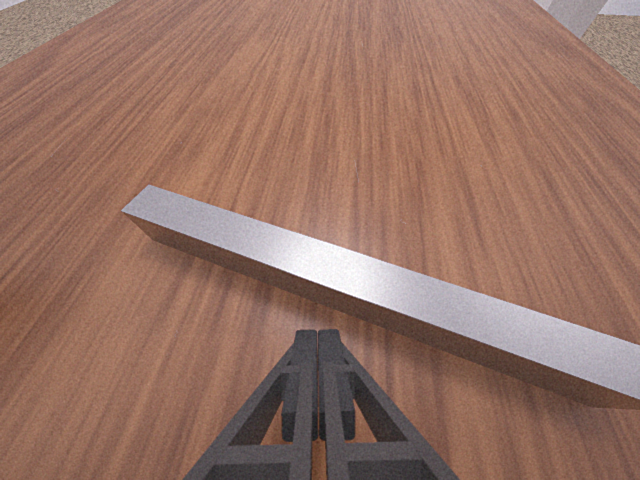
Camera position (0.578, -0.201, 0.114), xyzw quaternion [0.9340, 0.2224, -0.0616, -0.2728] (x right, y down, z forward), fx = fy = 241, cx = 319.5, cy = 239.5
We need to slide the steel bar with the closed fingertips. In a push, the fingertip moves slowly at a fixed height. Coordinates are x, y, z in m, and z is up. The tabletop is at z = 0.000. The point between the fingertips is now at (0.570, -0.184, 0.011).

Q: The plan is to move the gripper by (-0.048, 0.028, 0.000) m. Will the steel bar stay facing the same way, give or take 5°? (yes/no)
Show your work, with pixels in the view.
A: The push goes from (317, 339) to (257, 240).
In the view, it goes mostly up.
The center of mass is at (341, 281).
The push's line passes left of the center of mass.
Pushing up, left of the center of mass, turns it clockwise.
Answer: no

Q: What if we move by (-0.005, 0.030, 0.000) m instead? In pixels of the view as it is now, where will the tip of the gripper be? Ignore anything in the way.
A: (337, 273)

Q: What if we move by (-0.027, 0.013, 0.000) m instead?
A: (277, 282)
